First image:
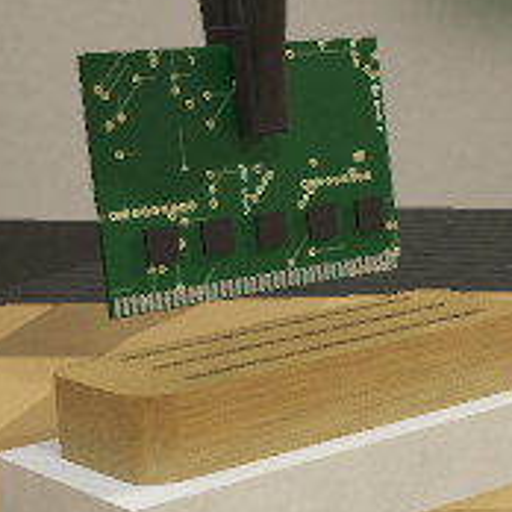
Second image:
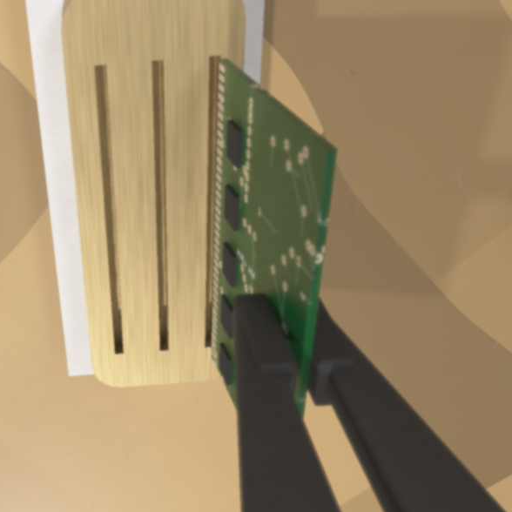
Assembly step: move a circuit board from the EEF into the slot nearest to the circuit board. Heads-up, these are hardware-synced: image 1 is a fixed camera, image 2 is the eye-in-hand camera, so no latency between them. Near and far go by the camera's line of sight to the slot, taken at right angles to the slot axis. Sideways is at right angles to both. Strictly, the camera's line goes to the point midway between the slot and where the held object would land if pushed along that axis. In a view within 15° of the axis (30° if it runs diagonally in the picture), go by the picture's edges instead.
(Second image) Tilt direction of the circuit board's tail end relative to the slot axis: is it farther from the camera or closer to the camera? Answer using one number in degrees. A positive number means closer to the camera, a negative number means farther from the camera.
-3
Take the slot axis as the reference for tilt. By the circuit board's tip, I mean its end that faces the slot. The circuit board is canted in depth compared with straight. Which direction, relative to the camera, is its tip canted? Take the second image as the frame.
Toward the camera
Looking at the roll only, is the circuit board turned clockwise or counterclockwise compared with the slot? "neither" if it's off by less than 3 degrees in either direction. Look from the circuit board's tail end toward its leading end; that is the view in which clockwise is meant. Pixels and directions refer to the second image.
neither
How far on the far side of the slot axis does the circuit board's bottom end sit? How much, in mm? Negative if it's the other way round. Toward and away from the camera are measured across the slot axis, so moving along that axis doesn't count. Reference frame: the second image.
-1.8
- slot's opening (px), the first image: (274, 326)
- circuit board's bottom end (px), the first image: (265, 292)
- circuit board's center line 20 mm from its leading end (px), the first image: (254, 201)
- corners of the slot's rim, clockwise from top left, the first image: (120, 358), (403, 297), (410, 298), (126, 360)
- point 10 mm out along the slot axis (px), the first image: (271, 282)
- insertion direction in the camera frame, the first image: [0.05, 0.99, 0.15]
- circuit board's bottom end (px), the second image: (218, 226)
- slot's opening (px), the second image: (211, 219)
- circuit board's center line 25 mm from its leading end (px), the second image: (252, 278)
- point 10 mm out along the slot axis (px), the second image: (219, 237)
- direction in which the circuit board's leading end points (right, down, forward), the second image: [-0.14, -0.54, 0.83]
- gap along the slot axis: 8.2 mm
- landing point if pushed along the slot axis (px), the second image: (212, 211)
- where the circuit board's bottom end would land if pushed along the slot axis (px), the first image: (267, 328)
